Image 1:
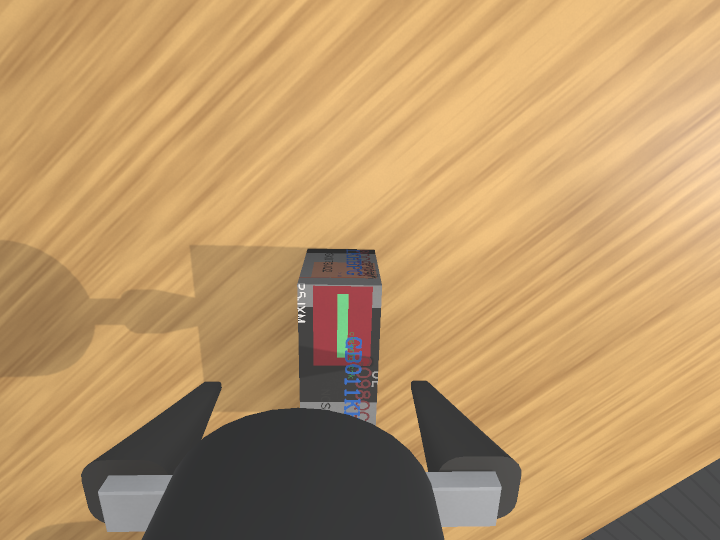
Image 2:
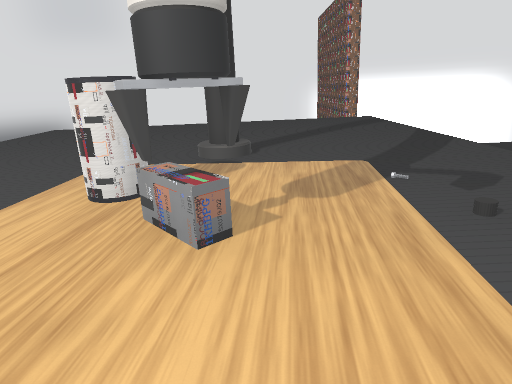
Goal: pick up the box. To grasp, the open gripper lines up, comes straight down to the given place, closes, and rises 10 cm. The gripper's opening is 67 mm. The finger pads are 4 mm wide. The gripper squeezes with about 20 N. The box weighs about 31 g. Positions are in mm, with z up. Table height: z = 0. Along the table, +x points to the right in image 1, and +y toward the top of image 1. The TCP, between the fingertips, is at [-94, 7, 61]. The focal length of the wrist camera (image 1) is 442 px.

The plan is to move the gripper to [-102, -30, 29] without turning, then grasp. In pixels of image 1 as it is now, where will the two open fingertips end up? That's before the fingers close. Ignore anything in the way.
[231, 414] and [380, 413]

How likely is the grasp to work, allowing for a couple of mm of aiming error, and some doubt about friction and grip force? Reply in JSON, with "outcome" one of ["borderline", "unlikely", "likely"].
{"outcome": "likely"}
